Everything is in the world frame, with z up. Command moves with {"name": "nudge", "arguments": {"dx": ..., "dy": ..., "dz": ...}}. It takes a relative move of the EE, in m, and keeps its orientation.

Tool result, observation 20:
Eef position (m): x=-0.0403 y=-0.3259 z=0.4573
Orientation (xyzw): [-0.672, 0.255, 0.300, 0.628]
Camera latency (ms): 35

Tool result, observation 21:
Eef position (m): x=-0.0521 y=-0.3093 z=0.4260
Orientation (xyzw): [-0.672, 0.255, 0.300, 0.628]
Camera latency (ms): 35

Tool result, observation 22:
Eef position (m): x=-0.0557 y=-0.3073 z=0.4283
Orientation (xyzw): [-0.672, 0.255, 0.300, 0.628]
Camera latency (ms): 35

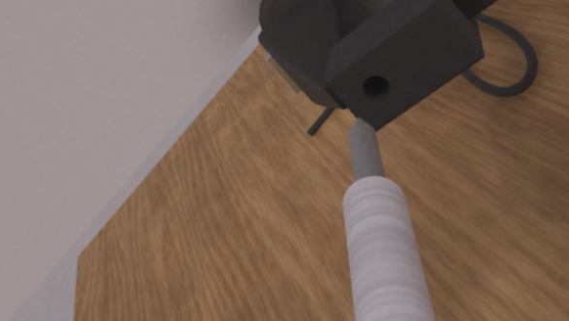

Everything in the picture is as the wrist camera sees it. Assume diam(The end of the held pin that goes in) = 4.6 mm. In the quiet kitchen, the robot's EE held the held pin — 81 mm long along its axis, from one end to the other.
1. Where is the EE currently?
x=-0.0557 y=-0.3073 z=0.4283
